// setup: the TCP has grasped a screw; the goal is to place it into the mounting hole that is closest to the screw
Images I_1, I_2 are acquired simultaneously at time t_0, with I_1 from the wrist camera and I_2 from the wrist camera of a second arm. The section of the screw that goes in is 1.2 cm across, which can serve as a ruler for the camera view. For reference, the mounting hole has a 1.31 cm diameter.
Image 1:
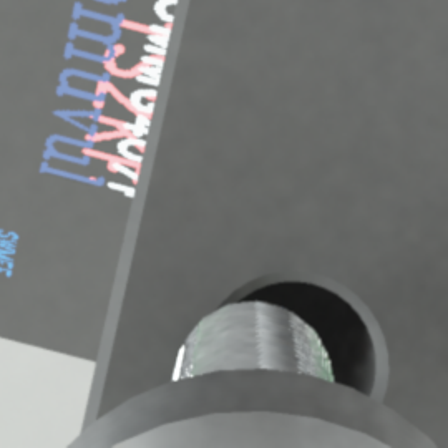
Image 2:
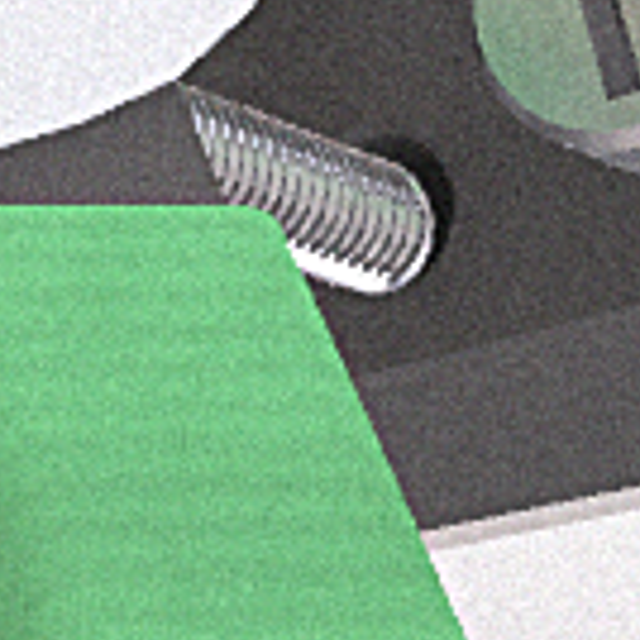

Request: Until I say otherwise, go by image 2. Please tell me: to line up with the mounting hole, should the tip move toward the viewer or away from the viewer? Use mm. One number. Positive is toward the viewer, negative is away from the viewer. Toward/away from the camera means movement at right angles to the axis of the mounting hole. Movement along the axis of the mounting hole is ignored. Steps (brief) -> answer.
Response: Tip at (375, 228), mounting hole at (380, 204)
Gap along the axis ≈ 3.1 mm
Pushed straight in, it lands at (396, 235)
Its miss has a component of 24.2 px toward the viewer
Scale that way ≈ 10.21 px/mm
Offset = 24.2 / 10.21 = 2.4 mm
So: -2.4
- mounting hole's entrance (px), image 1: (292, 367)
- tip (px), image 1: (252, 377)
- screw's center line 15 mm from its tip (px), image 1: (252, 420)
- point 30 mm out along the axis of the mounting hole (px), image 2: (170, 126)
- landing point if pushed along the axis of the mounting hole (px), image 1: (252, 369)
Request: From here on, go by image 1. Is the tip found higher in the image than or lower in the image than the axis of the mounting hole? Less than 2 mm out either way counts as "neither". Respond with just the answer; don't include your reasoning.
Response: neither
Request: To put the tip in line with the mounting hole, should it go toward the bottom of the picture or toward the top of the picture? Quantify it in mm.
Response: up, 0.2 mm
